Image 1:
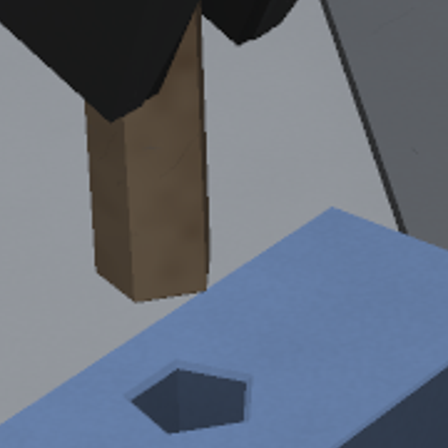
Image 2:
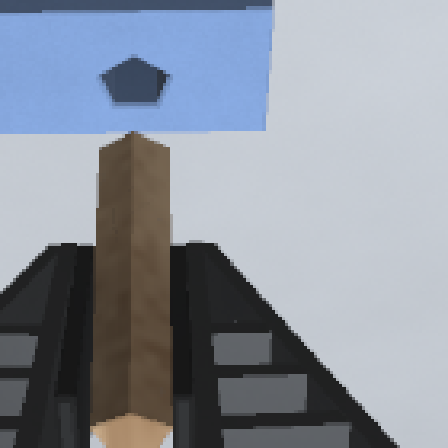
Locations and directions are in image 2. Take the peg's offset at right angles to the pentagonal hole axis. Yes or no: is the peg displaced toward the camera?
No
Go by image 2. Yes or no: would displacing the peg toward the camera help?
Yes
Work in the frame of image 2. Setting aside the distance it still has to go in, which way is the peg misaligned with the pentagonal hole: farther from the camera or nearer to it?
Farther
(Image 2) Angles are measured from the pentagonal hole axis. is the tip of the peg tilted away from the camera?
no
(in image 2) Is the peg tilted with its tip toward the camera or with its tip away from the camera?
It's tilted 1.5° with its tip toward the camera.
